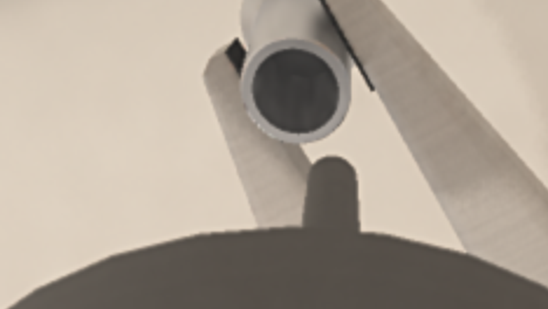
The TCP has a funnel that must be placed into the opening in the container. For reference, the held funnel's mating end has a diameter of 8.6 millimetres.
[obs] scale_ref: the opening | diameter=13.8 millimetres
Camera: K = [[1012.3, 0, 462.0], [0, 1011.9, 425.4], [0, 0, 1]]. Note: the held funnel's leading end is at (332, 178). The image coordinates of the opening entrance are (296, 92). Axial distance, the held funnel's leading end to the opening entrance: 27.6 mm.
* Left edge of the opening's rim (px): (252, 86)
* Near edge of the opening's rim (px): (299, 48)
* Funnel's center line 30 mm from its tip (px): (328, 290)
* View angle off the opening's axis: 20°
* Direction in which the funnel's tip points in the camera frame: [-0.08, -0.62, 0.78]
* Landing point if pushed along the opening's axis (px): (335, 104)
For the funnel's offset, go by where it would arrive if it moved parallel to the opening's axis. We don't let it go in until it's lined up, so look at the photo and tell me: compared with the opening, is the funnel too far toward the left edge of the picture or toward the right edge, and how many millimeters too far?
Toward the right edge, 6.4 mm
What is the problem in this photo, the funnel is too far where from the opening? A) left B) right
B
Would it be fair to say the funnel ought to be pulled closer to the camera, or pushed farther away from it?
pulled
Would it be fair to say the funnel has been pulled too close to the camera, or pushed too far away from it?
pushed
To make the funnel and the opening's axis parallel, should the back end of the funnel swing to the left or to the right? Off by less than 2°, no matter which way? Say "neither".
neither
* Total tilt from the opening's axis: 0°
